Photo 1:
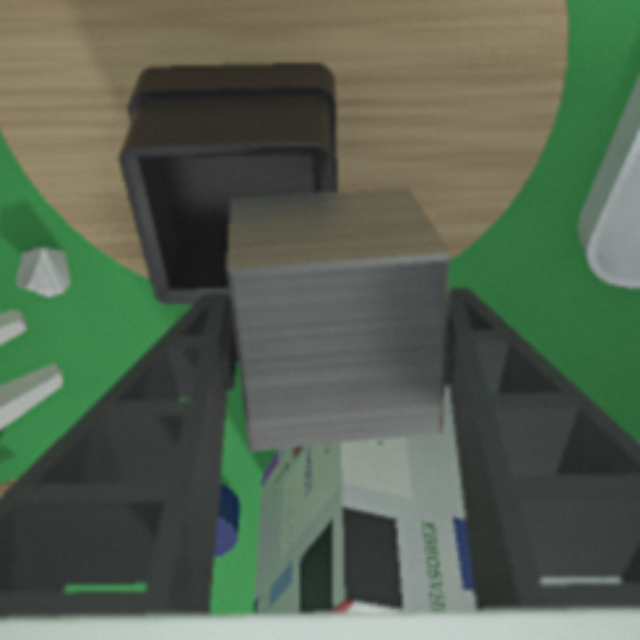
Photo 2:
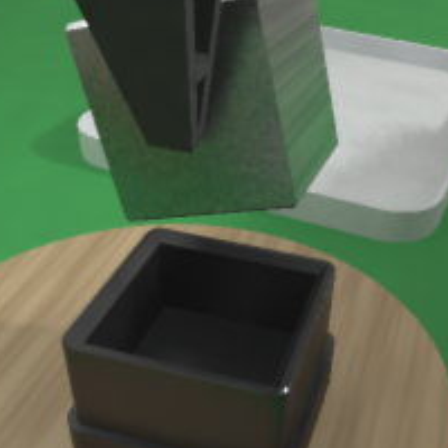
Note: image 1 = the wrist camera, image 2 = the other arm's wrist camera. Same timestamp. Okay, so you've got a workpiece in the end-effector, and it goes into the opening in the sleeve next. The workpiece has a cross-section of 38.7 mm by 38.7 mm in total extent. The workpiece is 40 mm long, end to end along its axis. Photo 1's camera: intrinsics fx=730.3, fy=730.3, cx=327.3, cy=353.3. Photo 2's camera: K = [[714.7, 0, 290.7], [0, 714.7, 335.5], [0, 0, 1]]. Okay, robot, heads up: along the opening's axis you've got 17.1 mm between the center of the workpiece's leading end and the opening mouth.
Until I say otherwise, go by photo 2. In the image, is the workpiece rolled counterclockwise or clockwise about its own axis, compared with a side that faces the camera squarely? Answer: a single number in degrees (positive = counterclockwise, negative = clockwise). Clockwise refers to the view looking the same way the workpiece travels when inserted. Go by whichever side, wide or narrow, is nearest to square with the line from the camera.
-23
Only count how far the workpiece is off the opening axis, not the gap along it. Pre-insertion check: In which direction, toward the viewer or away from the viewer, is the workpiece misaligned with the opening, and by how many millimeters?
Away from the viewer, 21.2 mm
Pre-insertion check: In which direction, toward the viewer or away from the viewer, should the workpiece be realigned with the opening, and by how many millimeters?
Toward the viewer, 21.2 mm
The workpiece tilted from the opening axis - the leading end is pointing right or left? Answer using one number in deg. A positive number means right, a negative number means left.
+13
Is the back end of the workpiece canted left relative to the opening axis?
Yes
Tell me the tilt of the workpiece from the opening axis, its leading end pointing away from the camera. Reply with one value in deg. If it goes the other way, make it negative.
-11
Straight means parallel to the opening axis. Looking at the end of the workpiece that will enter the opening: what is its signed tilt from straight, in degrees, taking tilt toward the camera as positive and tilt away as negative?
11°
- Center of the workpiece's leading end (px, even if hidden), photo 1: (323, 273)
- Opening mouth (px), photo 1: (234, 232)
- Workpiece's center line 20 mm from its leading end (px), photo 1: (332, 312)
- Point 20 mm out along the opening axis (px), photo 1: (226, 285)
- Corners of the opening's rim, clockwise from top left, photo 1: (135, 163), (311, 159), (317, 291), (168, 294)
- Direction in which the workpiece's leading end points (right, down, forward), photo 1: [-0.10, -0.50, 0.86]
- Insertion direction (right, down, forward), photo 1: [-0.01, -0.72, 0.69]
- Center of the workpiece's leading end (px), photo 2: (239, 182)
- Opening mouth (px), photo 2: (209, 299)
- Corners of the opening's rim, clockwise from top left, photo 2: (159, 235), (319, 267), (271, 379), (81, 335)
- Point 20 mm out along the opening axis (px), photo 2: (207, 220)
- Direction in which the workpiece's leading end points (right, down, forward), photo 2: [0.19, 0.85, 0.49]
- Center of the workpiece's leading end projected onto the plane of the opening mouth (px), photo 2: (238, 246)
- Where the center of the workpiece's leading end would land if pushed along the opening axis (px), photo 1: (323, 228)
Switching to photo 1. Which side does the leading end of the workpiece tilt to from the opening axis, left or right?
Left
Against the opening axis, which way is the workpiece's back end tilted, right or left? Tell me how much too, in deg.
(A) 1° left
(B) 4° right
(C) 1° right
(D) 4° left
B
